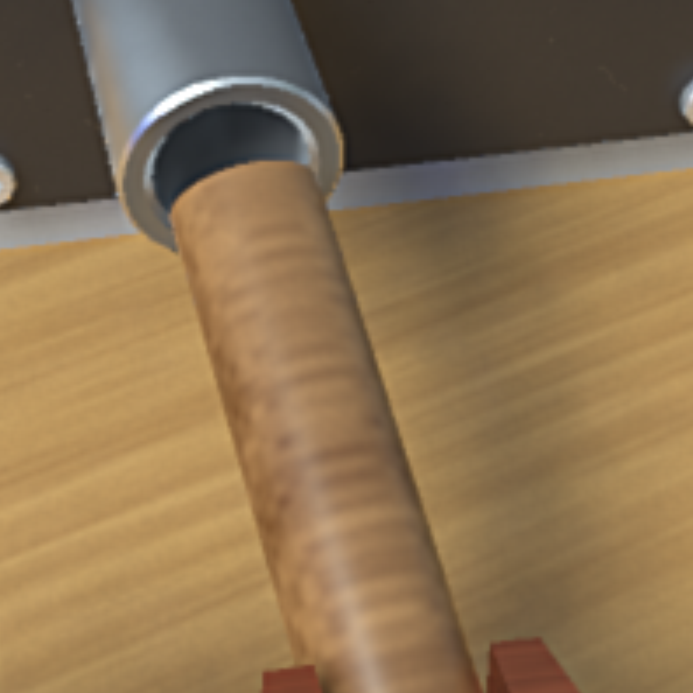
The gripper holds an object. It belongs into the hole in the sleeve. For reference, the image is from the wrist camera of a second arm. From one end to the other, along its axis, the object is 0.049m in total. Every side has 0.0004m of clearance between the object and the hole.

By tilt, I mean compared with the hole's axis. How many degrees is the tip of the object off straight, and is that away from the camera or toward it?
22°, toward the camera
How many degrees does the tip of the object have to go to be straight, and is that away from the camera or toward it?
22°, away from the camera
